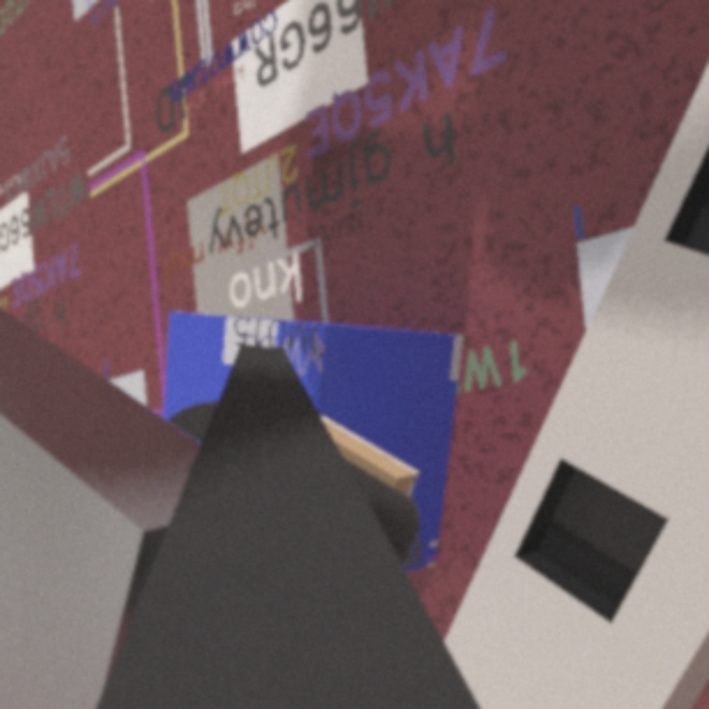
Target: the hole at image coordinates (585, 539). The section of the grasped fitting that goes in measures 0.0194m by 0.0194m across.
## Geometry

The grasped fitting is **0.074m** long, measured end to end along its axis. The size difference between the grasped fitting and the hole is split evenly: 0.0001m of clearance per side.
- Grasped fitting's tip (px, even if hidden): (364, 492)
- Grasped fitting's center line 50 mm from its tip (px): (125, 556)
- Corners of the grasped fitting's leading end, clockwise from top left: (345, 433), (415, 475), (384, 553), (318, 508)
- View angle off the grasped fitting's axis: 36 deg
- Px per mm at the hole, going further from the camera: 5.8
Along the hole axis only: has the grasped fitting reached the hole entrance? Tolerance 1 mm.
No
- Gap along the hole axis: 26.5 mm
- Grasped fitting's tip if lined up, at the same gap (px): (491, 560)
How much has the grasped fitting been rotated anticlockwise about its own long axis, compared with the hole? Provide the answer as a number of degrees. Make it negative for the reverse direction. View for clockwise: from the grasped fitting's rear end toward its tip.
0
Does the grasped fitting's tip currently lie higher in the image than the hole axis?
Yes
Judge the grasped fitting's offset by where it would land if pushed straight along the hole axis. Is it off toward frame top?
Yes
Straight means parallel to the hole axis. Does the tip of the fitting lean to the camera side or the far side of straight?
It leans to the far side, by 6°.
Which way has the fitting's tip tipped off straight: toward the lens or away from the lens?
Away from the lens, by 6°.
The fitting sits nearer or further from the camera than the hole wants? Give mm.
Further, 21.5 mm.
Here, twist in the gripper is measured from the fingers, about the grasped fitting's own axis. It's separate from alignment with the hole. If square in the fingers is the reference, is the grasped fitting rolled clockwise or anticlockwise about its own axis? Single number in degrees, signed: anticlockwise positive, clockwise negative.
-2
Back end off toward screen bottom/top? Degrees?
Toward screen bottom, 5°
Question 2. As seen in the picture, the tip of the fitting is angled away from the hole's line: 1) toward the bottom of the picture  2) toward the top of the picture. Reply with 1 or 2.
2
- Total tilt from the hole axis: 8 deg
